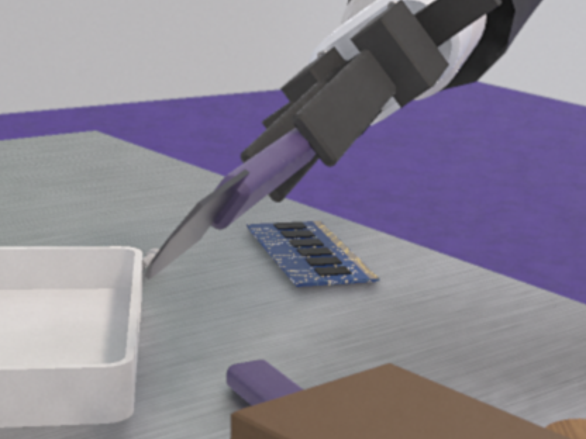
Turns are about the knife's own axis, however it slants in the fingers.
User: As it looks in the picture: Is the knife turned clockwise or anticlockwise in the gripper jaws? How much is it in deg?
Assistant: anticlockwise, 18 degrees
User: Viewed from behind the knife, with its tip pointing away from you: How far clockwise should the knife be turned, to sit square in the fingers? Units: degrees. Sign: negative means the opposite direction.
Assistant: -18
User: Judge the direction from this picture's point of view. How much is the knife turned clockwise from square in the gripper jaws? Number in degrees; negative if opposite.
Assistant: -18
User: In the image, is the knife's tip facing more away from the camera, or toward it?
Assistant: toward
